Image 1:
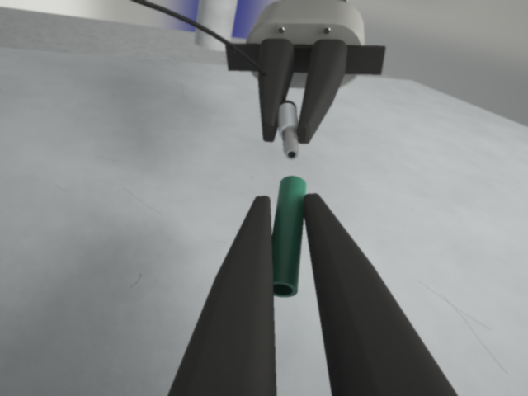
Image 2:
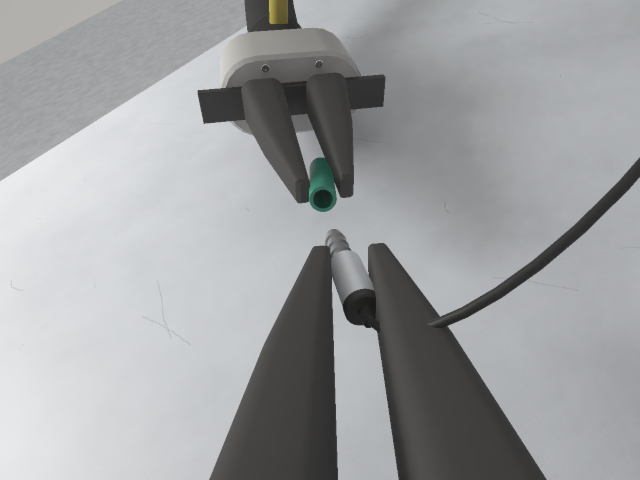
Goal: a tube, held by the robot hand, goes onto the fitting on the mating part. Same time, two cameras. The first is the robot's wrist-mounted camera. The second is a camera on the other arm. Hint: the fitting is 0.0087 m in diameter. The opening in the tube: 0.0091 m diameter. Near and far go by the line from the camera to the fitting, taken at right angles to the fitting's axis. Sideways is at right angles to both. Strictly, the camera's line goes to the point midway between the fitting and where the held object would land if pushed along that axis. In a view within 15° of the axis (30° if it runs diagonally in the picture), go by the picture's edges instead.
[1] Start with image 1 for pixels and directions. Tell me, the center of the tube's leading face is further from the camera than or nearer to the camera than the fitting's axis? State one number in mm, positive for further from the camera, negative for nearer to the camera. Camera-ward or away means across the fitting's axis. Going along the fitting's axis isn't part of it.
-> -3.6

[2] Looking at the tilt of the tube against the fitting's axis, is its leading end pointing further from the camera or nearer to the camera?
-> Nearer

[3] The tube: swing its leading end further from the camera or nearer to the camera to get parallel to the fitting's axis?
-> Further

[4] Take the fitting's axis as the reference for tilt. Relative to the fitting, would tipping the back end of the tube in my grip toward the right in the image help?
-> Yes

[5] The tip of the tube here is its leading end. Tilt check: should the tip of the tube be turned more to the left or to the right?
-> left
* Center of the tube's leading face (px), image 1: [293, 184]
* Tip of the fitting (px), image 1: [291, 154]
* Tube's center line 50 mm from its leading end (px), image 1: [282, 280]
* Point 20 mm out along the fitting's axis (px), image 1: [294, 178]
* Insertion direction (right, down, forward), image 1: [-0.02, -0.67, 0.74]
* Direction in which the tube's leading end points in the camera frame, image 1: [0.13, -0.75, 0.65]
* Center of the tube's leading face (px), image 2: [322, 199]
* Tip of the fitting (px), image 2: [333, 236]
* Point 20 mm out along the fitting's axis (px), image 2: [324, 214]
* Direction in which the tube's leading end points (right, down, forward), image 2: [0.03, 0.40, -0.92]
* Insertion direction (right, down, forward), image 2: [0.19, 0.48, -0.86]
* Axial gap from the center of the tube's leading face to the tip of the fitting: 28.3 mm
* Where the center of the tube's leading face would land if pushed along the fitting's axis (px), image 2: [335, 228]
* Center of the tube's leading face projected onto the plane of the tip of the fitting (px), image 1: [289, 149]

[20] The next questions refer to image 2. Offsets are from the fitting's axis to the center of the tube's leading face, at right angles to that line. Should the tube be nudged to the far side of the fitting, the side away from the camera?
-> Yes

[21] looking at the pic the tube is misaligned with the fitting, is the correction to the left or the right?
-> to the left
